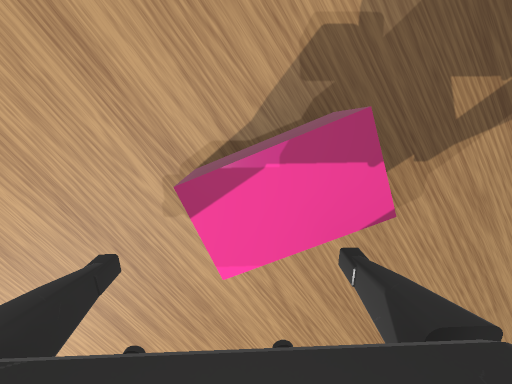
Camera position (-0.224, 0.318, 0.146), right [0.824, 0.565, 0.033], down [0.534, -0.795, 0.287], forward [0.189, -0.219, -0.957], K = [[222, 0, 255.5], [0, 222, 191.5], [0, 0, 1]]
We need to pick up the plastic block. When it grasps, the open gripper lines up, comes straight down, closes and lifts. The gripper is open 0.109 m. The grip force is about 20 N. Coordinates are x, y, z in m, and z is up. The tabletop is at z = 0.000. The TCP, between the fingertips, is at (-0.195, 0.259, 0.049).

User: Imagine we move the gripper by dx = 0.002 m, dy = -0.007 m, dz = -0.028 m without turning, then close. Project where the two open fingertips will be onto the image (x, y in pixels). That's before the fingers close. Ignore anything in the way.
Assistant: (142, 246) and (316, 241)

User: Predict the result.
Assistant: It slips out as the fingers close.

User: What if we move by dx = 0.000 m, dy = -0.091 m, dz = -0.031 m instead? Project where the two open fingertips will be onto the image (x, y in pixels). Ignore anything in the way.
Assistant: (89, 329) and (241, 324)

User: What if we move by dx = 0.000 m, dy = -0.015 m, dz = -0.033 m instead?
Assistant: (138, 249) and (304, 245)
